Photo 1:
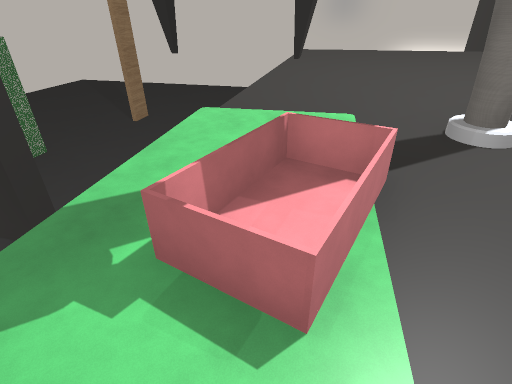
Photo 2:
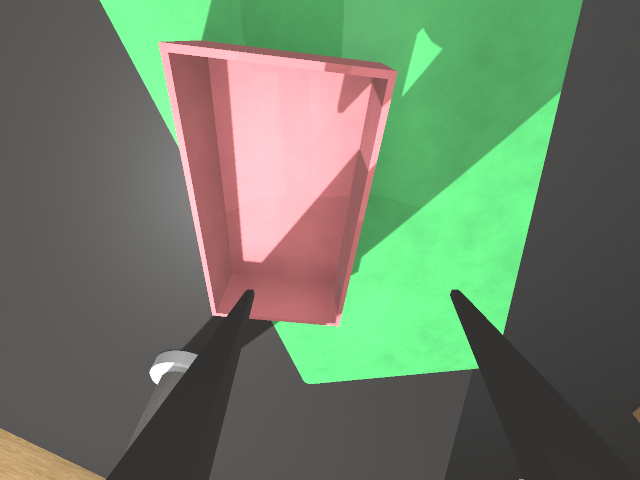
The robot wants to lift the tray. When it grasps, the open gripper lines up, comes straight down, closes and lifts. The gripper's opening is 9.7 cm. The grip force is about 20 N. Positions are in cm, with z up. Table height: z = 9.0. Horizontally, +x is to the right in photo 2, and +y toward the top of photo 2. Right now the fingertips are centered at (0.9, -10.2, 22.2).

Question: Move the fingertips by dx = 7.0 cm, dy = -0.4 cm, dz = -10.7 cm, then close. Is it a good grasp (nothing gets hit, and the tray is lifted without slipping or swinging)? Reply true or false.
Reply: false

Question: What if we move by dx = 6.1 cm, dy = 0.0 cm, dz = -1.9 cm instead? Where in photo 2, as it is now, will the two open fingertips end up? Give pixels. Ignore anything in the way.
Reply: (371, 268) and (553, 268)

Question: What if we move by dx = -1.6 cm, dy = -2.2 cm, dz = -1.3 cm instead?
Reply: (237, 299) and (404, 300)
